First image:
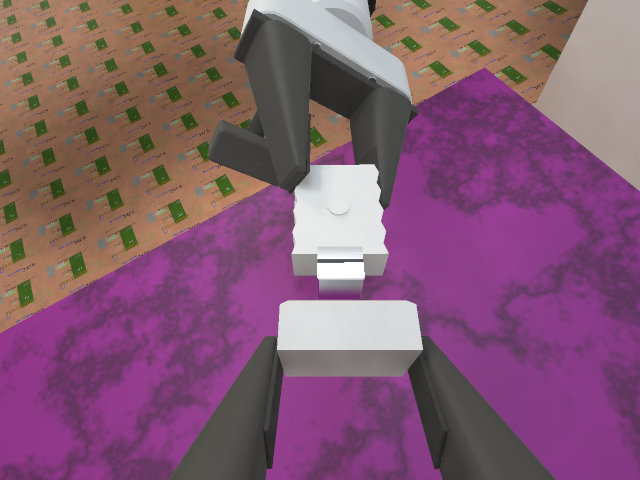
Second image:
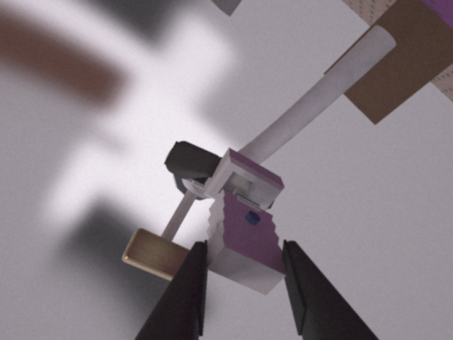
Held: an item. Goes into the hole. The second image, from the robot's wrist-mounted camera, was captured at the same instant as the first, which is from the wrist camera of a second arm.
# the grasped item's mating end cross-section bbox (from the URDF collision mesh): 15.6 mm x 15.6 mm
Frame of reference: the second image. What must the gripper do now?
Move the item 4.4 mm toward the camera. Then push it straight in.

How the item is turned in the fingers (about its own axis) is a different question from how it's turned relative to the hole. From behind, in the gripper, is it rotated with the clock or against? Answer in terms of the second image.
with
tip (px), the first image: x=340, y=290
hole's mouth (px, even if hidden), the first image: x=331, y=316
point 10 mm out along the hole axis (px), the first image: x=330, y=290
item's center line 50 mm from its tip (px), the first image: x=336, y=181
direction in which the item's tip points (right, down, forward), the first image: [0.00, 0.83, -0.55]
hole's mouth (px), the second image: x=238, y=189
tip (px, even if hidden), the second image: x=240, y=202
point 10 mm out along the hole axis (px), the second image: x=238, y=197
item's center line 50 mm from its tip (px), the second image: x=246, y=267
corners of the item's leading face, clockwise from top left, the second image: x=236, y=188, x=257, y=199, x=243, y=216, x=223, y=206
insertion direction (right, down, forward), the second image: [0.00, -0.45, 0.89]
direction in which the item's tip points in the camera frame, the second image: [0.00, -0.44, 0.90]
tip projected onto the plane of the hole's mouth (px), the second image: x=239, y=195
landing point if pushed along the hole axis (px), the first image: x=340, y=313
